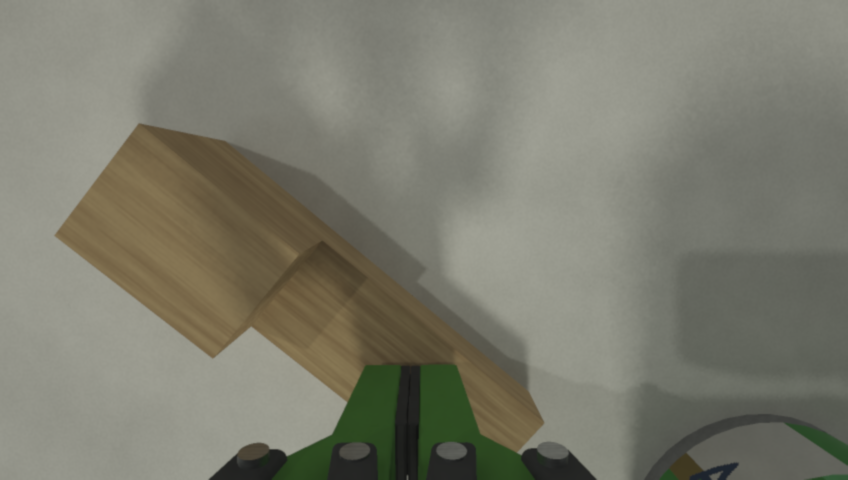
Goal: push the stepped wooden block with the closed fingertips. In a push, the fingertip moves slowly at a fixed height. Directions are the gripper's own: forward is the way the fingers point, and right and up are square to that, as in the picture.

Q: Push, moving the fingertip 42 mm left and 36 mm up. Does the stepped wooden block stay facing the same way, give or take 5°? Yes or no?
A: Yes
